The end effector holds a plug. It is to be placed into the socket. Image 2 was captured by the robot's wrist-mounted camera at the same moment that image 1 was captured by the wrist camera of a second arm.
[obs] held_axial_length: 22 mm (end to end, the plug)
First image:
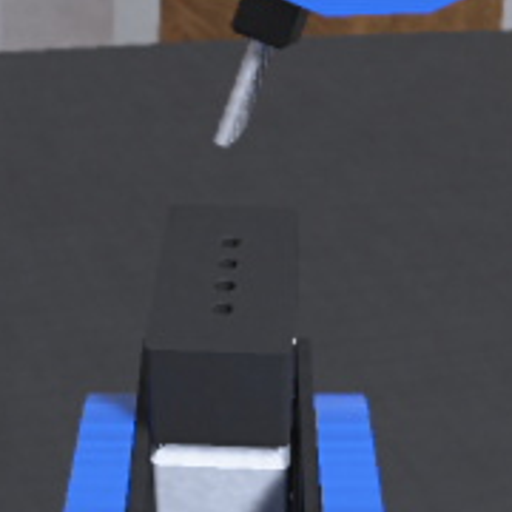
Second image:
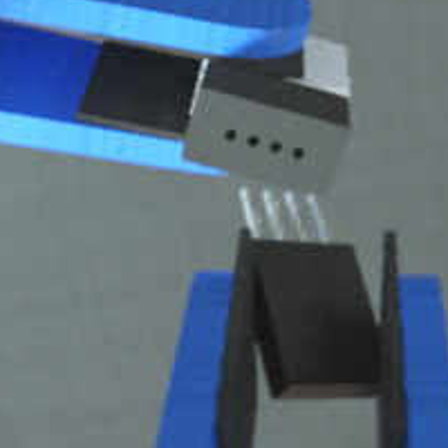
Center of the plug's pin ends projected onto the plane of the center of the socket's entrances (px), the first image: x=229, y=256
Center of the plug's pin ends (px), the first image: x=228, y=137
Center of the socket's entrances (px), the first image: x=226, y=273
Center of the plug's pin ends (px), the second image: x=279, y=193
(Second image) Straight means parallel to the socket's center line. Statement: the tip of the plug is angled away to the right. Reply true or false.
false
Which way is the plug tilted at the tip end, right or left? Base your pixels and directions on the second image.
Left
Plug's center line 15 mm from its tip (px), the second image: x=315, y=323
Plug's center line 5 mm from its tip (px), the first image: x=256, y=63
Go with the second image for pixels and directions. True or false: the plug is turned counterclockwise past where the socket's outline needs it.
False
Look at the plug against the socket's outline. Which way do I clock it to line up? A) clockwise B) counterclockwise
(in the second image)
B
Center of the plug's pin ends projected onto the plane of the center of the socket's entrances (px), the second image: x=282, y=150
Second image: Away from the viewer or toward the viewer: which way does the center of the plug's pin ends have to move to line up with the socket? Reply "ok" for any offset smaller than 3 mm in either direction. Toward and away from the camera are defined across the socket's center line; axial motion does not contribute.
ok
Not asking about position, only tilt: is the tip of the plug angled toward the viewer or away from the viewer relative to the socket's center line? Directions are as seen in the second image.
Toward
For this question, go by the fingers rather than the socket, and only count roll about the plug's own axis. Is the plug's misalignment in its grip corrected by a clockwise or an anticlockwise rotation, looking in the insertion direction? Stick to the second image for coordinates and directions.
Anticlockwise
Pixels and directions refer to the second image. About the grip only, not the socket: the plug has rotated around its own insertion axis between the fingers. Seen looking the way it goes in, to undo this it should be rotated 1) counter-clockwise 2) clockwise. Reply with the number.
1
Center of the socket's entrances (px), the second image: x=264, y=144
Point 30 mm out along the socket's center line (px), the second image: x=248, y=314
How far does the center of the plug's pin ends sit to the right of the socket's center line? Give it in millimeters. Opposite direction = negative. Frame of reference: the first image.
0
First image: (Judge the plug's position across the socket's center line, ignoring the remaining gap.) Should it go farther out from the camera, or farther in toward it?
Farther in toward the camera, 2 mm.
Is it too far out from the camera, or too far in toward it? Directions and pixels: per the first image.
Too far out from the camera, 2 mm.
